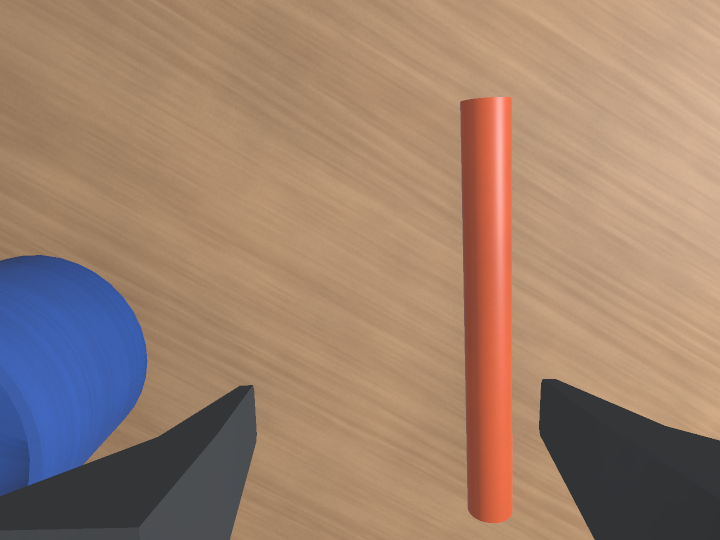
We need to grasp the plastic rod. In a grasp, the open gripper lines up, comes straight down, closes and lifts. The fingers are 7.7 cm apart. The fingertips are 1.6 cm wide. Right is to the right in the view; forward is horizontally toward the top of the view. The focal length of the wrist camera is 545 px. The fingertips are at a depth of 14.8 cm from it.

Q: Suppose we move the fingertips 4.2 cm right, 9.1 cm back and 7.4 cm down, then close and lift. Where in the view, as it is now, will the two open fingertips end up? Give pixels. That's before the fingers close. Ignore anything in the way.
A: (389, 529) and (566, 525)

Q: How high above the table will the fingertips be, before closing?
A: 0.3 cm

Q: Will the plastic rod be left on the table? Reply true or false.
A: true
